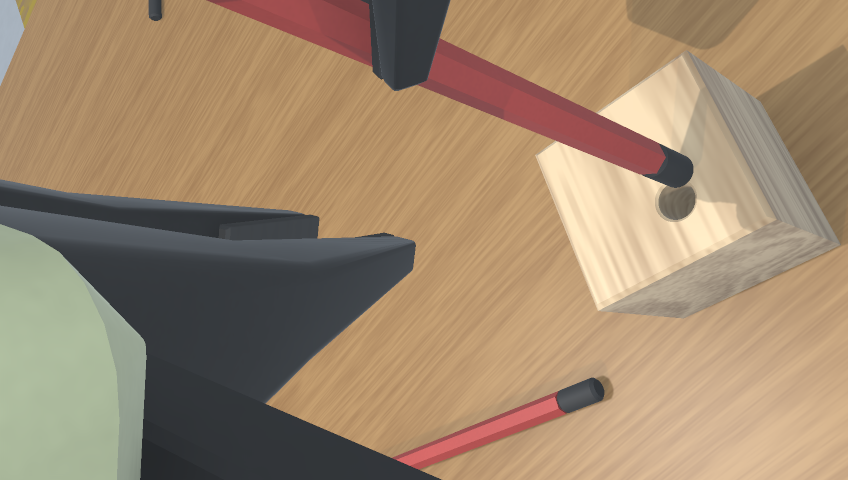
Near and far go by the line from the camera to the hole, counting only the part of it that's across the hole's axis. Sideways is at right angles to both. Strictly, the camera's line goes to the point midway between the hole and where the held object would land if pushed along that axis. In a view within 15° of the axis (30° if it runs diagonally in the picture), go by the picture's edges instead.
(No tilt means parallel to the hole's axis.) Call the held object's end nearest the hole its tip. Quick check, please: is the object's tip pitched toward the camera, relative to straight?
Yes
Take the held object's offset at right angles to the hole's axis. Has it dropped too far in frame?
No
